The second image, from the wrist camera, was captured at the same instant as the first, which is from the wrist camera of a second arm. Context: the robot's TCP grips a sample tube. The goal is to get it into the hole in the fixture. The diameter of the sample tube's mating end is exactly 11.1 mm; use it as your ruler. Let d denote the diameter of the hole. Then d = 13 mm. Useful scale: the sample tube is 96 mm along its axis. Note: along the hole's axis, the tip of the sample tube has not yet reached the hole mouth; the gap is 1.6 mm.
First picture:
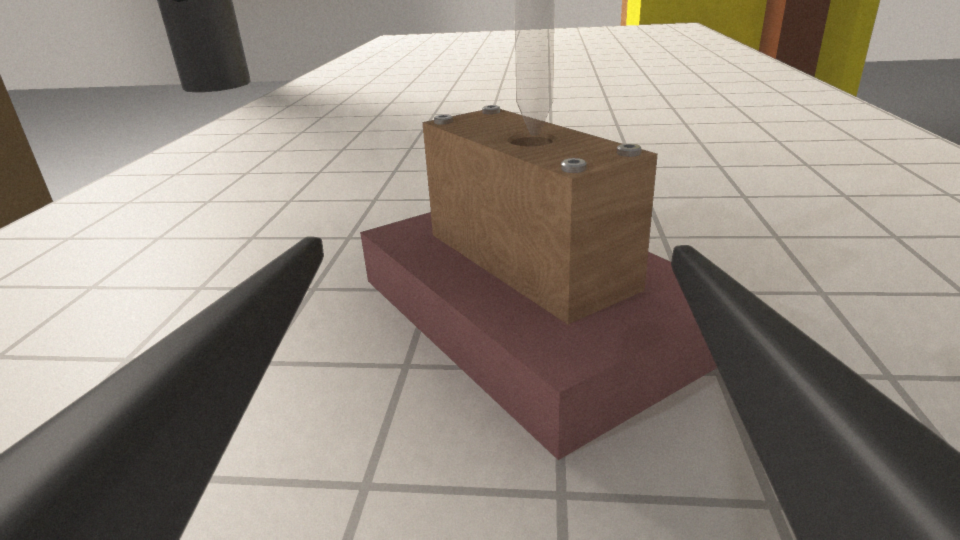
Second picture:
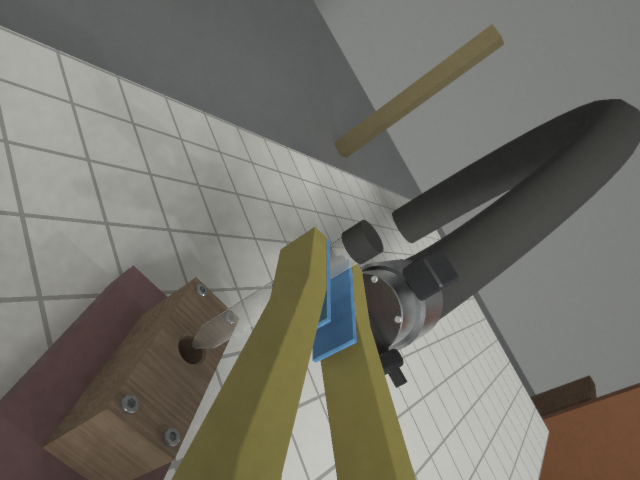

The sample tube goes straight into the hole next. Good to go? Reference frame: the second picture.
No. Shift the sample tube 0.8 mm toward the bottom of the picture. Then guide it straight in.
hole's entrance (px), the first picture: (531, 139)
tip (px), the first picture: (534, 134)
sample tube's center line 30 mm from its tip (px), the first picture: (534, 29)
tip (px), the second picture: (194, 345)
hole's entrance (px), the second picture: (192, 348)
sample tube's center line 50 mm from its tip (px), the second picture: (277, 294)
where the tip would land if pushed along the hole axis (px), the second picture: (192, 346)
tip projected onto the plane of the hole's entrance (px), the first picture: (534, 139)

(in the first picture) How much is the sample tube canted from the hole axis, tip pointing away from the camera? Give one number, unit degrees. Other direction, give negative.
0
